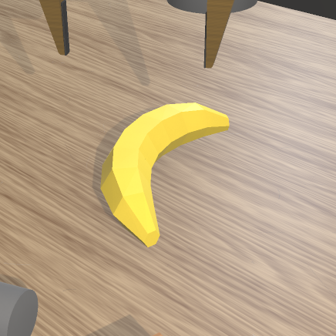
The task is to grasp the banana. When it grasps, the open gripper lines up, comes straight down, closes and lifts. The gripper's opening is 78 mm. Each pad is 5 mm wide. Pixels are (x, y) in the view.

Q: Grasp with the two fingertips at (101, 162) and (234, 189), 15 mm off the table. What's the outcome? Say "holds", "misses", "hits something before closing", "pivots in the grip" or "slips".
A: slips
